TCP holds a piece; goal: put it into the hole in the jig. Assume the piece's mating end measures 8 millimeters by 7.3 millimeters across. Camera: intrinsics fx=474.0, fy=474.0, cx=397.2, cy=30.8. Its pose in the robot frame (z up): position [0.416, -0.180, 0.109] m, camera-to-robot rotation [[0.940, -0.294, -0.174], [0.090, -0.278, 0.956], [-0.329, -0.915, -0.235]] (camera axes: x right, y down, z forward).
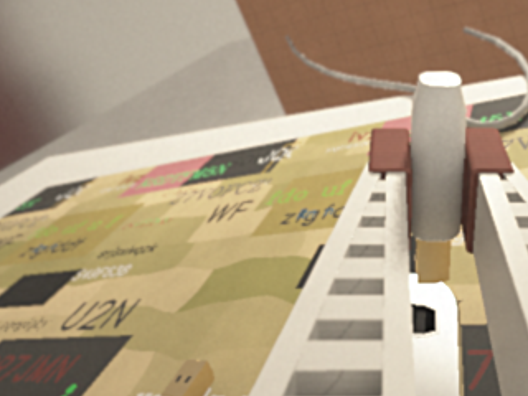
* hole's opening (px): (420, 319)
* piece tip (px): (431, 272)
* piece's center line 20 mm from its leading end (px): (435, 194)
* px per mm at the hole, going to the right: 4.1
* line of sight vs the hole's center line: 43°
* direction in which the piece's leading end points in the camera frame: [-0.02, 0.97, 0.23]
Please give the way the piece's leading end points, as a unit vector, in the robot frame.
[-0.34, -0.05, -0.94]
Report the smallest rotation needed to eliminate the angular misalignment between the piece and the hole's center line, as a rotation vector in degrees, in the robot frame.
[3, 0, -1]
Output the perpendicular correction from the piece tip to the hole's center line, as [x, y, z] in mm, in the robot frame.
[-2.1, 1.5, 0.8]
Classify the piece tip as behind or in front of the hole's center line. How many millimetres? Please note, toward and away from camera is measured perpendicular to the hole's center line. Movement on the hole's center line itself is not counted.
1.5 mm in front
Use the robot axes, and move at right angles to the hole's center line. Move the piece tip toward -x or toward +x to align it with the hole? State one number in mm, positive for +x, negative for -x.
-2.1
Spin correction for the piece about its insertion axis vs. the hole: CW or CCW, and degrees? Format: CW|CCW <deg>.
CW 6
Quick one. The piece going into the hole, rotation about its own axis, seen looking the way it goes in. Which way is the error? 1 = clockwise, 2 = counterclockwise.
2
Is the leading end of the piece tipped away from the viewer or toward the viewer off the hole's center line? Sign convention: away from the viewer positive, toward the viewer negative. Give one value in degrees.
-3
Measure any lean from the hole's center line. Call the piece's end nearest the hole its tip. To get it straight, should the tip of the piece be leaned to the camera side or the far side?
Lean it 3° to the far side.
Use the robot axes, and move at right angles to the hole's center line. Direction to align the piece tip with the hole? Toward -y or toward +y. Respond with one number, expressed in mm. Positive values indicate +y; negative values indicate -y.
1.5
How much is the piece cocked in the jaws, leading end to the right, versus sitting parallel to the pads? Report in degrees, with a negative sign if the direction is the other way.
0
